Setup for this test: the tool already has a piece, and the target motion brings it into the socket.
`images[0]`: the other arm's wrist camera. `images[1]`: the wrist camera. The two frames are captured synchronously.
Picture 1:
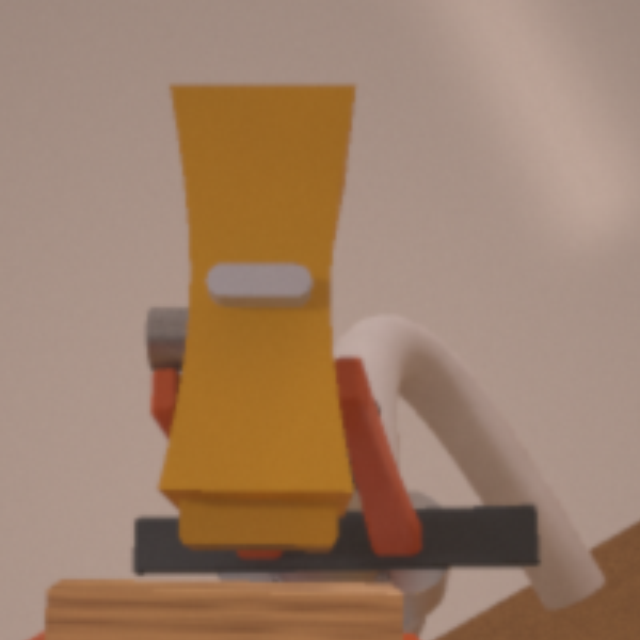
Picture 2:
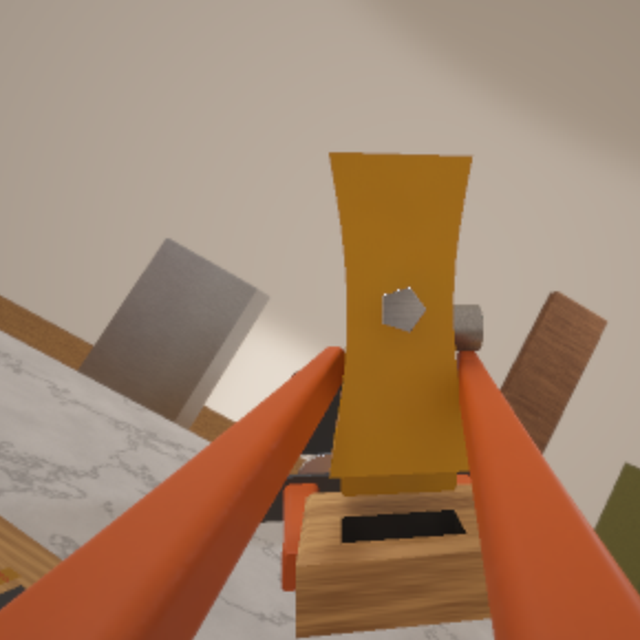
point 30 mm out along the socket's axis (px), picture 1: [261, 426]
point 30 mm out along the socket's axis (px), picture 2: [400, 392]

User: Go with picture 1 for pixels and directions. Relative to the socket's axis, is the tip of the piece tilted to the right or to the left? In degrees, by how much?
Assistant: 0°

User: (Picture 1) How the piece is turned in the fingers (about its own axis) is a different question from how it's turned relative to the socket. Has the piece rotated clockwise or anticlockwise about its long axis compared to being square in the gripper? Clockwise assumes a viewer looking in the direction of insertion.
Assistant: anticlockwise

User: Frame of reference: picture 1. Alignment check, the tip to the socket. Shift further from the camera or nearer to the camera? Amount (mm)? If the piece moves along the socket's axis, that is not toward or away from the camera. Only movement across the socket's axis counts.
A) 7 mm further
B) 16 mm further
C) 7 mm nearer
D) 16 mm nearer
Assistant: A
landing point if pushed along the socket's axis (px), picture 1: [258, 586]
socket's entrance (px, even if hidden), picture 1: [258, 587]
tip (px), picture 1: [259, 547]
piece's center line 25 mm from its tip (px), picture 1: [261, 407]
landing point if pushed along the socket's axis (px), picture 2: [397, 512]

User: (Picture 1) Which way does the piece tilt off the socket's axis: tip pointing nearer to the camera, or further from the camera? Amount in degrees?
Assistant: 0°
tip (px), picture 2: [397, 484]
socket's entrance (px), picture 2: [401, 525]

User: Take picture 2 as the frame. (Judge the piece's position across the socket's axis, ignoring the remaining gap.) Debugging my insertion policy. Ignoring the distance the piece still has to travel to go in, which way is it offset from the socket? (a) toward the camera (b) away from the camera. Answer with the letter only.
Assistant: b

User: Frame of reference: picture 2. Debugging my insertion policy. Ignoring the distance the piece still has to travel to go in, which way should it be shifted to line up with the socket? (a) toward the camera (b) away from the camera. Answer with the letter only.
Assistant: a

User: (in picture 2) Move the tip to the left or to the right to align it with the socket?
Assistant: right
